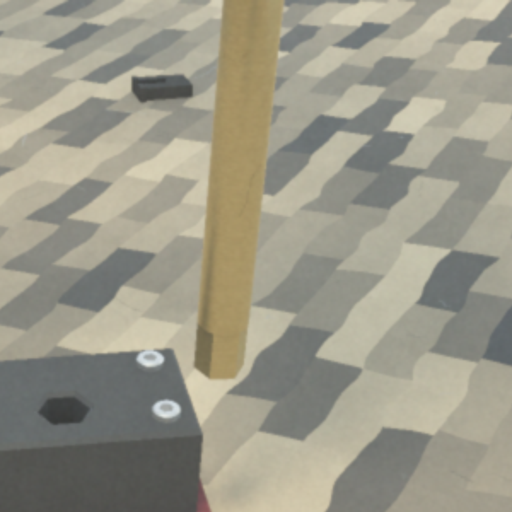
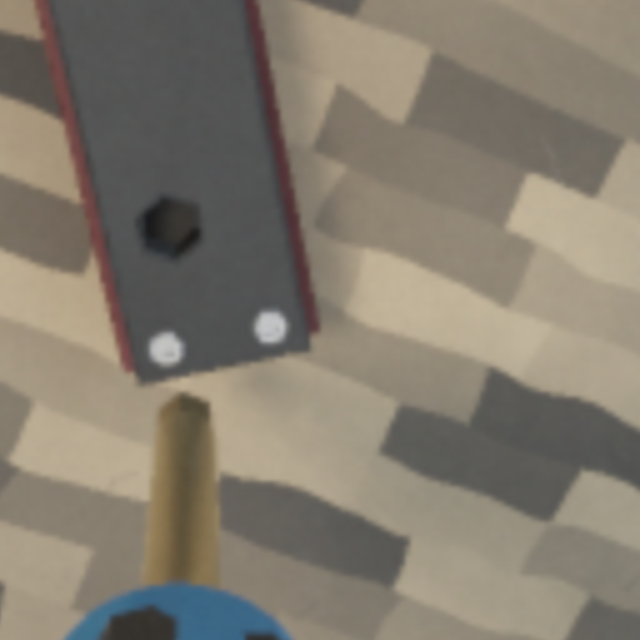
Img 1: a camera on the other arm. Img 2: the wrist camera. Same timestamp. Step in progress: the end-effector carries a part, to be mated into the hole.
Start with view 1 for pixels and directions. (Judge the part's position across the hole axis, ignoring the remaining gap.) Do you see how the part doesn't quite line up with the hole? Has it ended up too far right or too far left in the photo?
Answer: It's ended up too far right.
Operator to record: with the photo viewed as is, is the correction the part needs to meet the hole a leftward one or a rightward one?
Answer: Leftward
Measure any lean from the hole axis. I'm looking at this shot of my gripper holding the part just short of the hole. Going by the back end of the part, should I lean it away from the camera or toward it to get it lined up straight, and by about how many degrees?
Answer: Away from the camera, 1.9°
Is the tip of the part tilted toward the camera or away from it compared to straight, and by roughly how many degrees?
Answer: Away from the camera, 1.9°
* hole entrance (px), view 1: [64, 407]
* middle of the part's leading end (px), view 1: [218, 368]
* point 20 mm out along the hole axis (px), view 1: [65, 311]
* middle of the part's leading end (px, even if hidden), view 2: [186, 417]
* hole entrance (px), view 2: [170, 228]
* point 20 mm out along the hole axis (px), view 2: [172, 258]
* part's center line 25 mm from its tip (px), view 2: [184, 478]
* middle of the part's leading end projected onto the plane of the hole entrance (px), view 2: [184, 400]
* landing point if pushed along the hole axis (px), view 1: [214, 407]
